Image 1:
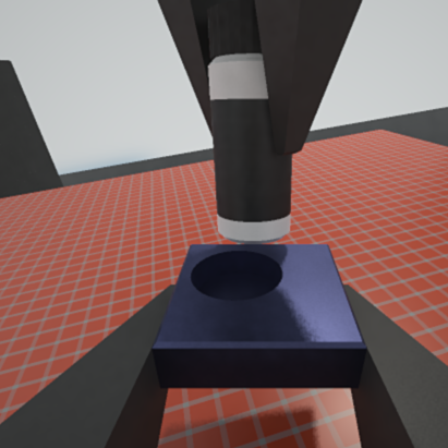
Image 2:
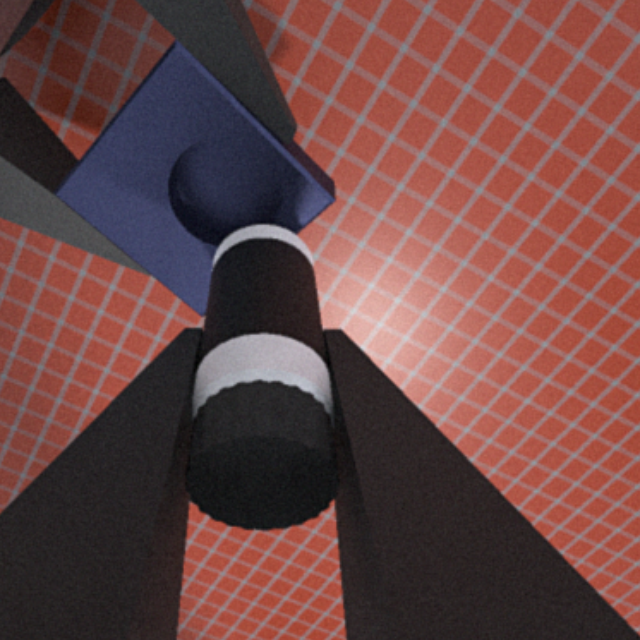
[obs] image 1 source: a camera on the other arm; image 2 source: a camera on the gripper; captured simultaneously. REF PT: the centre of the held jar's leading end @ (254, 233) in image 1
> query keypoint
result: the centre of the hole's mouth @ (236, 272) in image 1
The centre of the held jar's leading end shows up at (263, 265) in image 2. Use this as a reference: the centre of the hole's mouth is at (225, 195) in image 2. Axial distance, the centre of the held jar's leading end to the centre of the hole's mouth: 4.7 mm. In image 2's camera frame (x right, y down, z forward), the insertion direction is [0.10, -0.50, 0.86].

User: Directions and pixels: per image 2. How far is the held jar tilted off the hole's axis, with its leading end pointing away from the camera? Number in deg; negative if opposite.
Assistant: -3
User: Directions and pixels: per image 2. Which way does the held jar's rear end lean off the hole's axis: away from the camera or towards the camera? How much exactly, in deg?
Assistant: 3° away
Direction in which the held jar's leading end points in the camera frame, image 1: [0.01, 0.92, 0.40]
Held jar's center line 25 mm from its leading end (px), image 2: (263, 322)
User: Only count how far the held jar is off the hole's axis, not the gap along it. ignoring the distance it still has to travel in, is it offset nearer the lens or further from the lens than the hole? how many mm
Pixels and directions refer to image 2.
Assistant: further from the lens, 14.2 mm
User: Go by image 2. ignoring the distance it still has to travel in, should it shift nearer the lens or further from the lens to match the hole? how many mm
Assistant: nearer the lens, 14.2 mm
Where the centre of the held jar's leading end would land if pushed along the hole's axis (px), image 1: (254, 244)
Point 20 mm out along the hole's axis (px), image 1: (234, 217)
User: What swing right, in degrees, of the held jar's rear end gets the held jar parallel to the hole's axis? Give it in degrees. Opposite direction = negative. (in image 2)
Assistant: -6
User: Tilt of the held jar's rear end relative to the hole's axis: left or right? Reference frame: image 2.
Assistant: Right
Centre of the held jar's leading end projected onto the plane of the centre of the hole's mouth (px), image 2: (264, 257)
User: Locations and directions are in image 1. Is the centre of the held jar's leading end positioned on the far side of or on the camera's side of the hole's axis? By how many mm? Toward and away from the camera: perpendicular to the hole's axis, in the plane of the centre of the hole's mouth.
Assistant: 19.7 mm to the far side
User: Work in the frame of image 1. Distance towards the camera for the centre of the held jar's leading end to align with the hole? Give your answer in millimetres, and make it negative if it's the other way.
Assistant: 19.7
